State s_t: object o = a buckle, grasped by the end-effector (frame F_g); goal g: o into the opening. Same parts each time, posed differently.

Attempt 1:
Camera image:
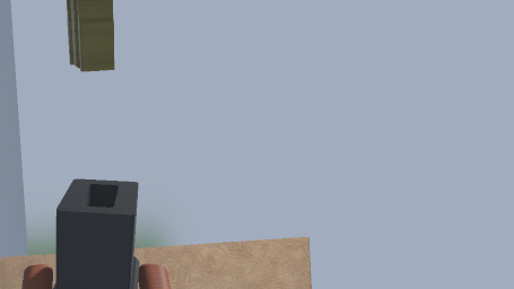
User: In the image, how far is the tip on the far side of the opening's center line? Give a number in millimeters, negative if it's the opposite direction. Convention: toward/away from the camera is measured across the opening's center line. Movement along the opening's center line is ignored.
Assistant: 0.3
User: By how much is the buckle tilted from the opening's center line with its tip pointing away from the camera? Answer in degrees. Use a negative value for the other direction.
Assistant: 3
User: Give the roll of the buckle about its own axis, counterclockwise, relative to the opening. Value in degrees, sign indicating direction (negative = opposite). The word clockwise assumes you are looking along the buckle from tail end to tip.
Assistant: 15
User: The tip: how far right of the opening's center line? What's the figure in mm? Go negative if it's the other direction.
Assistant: -3.0
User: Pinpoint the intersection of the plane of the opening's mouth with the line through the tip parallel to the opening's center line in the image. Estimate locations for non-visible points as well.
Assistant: [87, 194]
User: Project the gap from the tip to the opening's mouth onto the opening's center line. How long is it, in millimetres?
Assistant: 25.8 mm

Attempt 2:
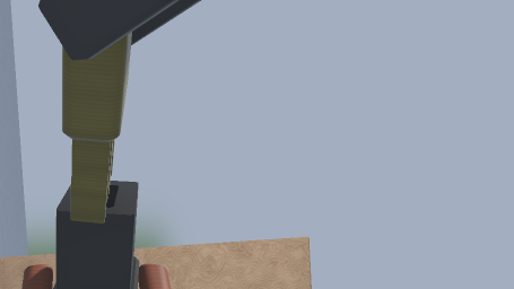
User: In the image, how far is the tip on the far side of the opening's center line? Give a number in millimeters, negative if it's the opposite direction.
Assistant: -13.2
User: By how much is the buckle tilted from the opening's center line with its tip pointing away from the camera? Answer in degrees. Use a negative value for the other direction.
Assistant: 22
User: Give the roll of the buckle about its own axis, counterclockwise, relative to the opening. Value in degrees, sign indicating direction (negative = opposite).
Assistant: 0
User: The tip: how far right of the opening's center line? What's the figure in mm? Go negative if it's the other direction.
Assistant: -1.8
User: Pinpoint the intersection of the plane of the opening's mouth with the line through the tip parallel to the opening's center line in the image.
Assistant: [91, 211]
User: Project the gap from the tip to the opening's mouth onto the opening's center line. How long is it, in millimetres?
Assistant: 3.4 mm

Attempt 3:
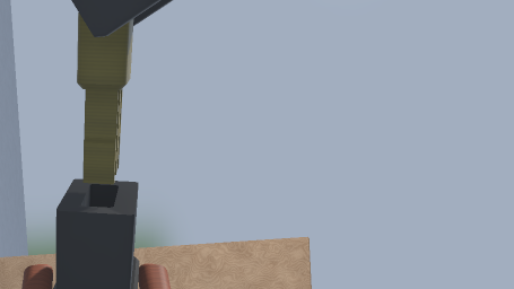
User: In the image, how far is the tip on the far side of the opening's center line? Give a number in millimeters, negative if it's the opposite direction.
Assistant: 0.0
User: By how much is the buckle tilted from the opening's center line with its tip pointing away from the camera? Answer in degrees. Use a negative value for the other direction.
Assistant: 0
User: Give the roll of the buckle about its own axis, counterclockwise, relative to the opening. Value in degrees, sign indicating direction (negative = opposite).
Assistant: 0
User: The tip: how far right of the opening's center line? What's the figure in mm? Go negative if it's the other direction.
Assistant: 0.0
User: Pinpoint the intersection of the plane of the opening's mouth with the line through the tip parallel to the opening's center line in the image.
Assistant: [101, 194]
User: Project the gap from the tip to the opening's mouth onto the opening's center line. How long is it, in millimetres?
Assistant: 4.4 mm

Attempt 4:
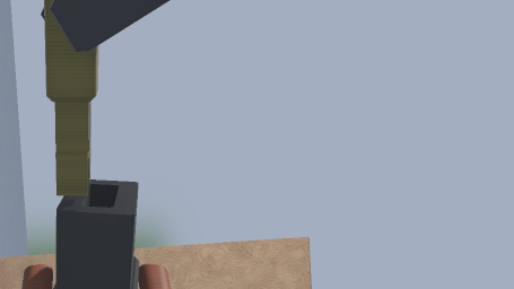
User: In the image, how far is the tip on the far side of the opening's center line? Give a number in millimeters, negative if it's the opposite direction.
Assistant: -1.9
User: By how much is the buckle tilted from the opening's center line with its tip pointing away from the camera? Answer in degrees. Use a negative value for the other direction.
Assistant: 0
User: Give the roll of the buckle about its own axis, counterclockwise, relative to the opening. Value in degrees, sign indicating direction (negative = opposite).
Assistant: 4
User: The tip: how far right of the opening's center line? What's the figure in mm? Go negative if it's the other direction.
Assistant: -5.7
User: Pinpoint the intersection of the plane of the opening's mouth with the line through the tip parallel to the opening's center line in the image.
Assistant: [74, 196]
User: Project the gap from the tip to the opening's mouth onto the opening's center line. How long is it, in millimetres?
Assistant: 2.3 mm

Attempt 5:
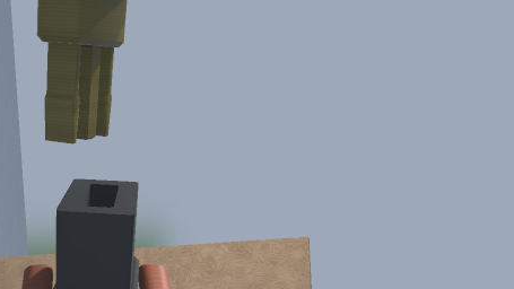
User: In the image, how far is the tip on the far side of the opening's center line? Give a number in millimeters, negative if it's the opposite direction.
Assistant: 0.3
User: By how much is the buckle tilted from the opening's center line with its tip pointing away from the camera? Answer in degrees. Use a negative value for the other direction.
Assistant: -1
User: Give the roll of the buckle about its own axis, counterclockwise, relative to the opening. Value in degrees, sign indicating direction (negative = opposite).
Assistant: -20
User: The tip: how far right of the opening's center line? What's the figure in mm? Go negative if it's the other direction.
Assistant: -5.2
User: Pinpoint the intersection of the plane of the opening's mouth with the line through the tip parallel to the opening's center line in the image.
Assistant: [76, 193]
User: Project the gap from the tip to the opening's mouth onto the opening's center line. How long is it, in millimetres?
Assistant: 11.9 mm

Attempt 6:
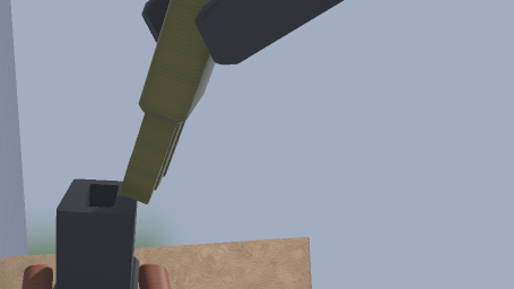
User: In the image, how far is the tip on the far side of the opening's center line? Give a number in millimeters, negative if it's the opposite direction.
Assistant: -0.1
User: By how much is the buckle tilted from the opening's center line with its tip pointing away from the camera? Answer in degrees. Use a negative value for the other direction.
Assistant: 14
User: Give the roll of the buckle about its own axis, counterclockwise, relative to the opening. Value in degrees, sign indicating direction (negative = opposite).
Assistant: -12
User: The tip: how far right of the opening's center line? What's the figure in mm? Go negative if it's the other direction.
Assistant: 9.0
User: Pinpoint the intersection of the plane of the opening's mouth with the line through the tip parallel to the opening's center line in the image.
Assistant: [142, 196]
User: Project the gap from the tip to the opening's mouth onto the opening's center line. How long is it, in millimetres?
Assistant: 3.0 mm

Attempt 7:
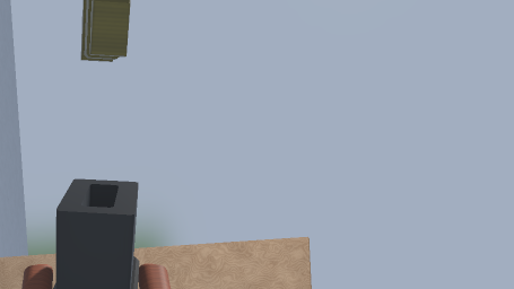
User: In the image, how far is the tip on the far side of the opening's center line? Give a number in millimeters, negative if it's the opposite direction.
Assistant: -7.8
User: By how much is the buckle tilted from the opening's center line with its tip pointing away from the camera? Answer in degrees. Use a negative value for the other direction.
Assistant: -5
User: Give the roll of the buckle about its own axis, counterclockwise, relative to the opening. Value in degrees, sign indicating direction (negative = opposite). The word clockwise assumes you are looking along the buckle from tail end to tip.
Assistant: 12
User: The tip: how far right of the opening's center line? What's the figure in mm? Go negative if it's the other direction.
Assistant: -0.8
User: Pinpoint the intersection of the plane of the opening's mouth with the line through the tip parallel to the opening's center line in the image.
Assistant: [96, 204]
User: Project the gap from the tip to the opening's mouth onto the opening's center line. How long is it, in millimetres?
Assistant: 27.7 mm

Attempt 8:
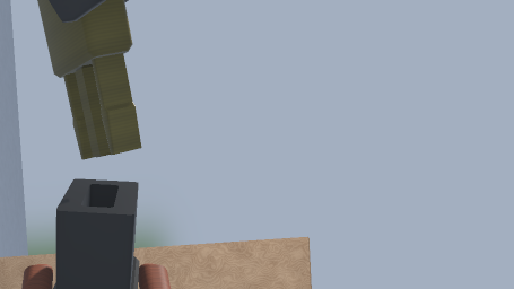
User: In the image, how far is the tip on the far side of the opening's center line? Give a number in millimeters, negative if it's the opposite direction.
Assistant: -0.8
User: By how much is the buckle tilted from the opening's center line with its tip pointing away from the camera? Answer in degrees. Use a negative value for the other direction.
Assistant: -9
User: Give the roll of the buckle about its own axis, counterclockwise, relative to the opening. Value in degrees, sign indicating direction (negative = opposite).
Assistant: 30
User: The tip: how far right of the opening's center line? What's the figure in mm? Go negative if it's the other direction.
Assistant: 1.6
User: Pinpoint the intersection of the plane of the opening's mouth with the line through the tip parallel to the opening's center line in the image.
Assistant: [108, 196]
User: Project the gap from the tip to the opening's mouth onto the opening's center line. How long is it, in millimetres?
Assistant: 8.9 mm
